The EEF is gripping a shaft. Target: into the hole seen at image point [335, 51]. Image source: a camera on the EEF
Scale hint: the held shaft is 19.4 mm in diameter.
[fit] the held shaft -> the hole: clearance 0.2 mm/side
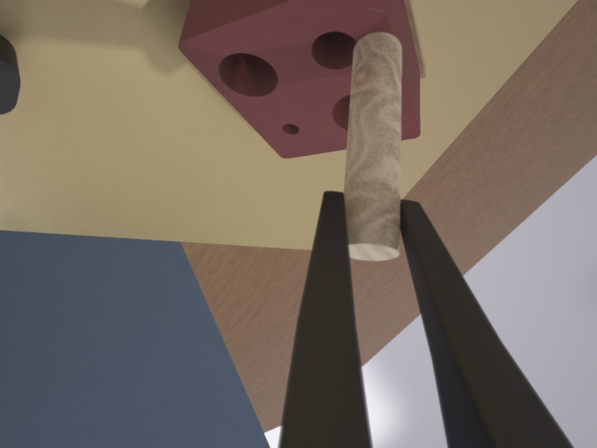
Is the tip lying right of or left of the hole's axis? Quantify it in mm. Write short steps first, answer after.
Tip at (377, 52), hole at (335, 51)
Gap along the axis ≈ 0.2 mm
Pushed straight in, it lands at (377, 51)
Its miss has a component of 42.3 px right
Scale that way ≈ 2.45 px/mm
Offset = 42.3 / 2.45 = 17.3 mm
Final answer: Right, 17.3 mm
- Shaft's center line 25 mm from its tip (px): (375, 102)
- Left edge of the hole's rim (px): (311, 51)
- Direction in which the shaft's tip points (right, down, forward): [0.10, -0.94, 0.34]
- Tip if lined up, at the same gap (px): (335, 52)
